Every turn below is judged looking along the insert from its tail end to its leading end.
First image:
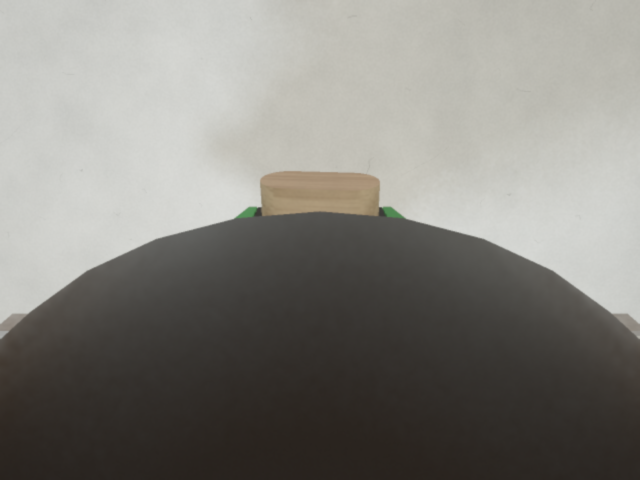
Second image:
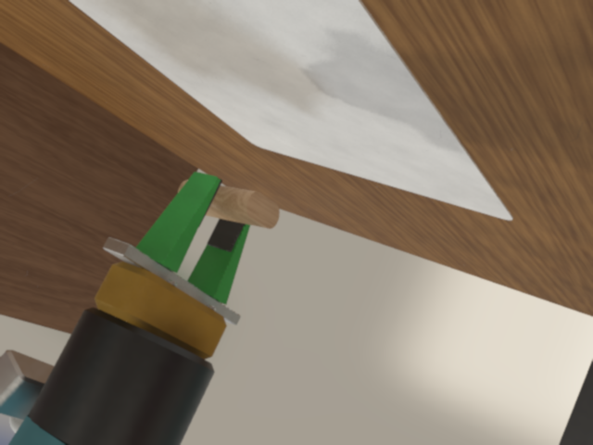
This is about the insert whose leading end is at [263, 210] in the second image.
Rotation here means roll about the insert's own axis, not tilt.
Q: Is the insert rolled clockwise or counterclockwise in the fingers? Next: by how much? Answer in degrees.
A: clockwise, 6°
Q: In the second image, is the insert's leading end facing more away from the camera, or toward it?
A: toward
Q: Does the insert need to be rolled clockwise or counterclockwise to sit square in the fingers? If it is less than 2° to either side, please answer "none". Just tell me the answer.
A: counterclockwise
